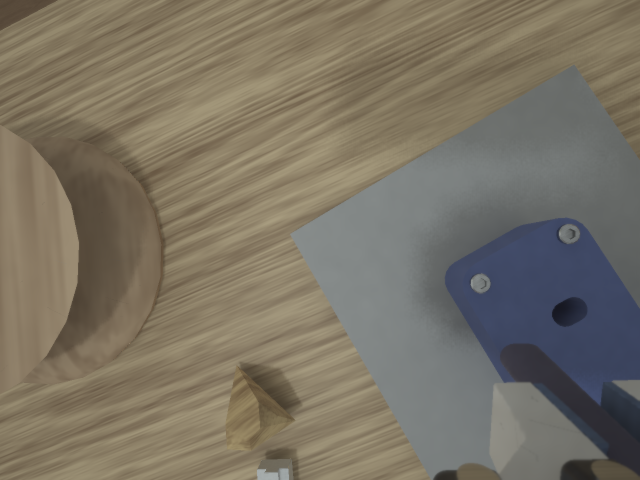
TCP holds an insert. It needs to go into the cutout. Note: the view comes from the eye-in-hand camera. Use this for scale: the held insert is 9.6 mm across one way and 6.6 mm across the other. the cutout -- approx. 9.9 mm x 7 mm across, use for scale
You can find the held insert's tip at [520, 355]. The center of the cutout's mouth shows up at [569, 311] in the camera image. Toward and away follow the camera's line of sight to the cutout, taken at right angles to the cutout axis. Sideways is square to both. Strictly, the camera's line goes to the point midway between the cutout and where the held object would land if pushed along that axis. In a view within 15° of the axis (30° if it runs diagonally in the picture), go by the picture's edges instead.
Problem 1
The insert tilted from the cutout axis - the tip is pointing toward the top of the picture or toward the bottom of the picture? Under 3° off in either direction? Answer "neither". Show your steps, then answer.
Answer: Tip at [520, 355]
30 mm back along its center line: [602, 446]
If it were straight, that would be at [601, 407]
The difference has a component of 35.9 px toward the bottom of the picture
At about 6.41 px/mm, that's 35.9 / 6.41 = 5.6 mm
Its tail end leans asin(5.6 / 30) = 11° that way, so its tip points toward the top of the picture
Final answer: Up
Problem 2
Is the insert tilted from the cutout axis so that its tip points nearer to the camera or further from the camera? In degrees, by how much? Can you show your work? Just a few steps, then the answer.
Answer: Tip at [520, 355]
30 mm back along its center line: [602, 446]
If it were straight, that would be at [601, 407]
The difference has a component of 19.0 px further from the camera
At about 7.04 px/mm, that's 19.0 / 7.04 = 2.7 mm
Its tail end leans asin(2.7 / 30) = 5° that way, so its tip points nearer to the camera
Final answer: 5° nearer
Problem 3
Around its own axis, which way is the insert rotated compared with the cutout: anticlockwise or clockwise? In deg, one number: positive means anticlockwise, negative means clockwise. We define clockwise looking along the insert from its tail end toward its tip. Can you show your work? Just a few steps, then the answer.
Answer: Across its tip, its midline runs from [501, 355] to [539, 356]
Matched to the cutout, that would run from [503, 364] to [537, 347]
So it's rolled about 30° clockwise
Final answer: -30
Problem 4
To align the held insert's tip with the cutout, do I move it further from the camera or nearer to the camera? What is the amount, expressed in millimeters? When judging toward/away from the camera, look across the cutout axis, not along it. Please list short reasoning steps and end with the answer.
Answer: Tip at [520, 355], cutout at [569, 311]
Gap along the axis ≈ 20.8 mm
Pushed straight in, it lands at [490, 336]
Its miss has a component of 63.5 px nearer to the camera
Scale that way ≈ 3.7 px/mm
Offset = 63.5 / 3.7 = 17.2 mm
Final answer: 17.2 mm further
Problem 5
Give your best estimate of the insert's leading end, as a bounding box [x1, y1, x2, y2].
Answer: [501, 344, 539, 367]
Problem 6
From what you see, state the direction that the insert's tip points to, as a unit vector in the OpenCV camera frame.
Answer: [0.10, -0.17, 0.98]
